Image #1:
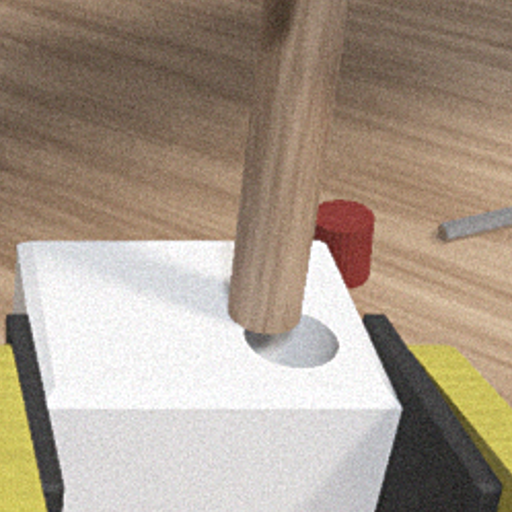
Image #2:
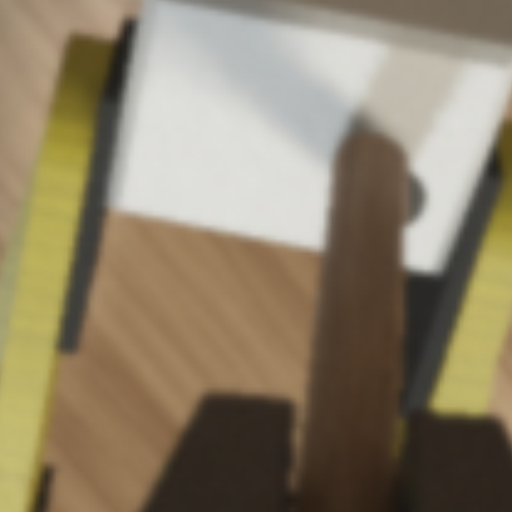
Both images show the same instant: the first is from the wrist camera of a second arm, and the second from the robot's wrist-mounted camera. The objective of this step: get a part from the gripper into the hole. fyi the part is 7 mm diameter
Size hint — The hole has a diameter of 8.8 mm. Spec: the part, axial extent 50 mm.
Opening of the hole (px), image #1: [290, 338]
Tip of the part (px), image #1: [263, 311]
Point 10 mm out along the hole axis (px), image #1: [308, 251]
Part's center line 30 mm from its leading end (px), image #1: [302, 30]
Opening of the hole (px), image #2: [378, 198]
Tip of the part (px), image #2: [370, 164]
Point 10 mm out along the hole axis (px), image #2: [378, 271]
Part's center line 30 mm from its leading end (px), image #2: [351, 406]
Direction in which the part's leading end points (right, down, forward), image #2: [0.16, -0.61, 0.77]
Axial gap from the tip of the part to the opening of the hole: 0.2 mm
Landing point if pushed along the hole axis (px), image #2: [370, 162]
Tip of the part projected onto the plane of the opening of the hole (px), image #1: [263, 313]

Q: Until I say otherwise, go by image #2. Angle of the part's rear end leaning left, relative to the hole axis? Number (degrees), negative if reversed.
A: +2

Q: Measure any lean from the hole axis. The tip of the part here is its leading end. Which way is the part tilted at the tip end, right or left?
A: Right

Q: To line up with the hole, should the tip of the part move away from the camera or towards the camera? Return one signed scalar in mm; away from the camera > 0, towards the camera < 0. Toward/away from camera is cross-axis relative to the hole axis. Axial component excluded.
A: +4.1

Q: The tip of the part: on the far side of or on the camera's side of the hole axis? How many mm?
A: Camera's side, 4.1 mm

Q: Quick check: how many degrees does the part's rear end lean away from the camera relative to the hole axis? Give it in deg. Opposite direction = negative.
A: -1

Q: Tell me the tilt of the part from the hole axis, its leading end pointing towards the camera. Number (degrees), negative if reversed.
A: -1

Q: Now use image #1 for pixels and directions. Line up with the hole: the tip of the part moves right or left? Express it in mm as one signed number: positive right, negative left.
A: +2.9

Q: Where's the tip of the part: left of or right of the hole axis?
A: Left
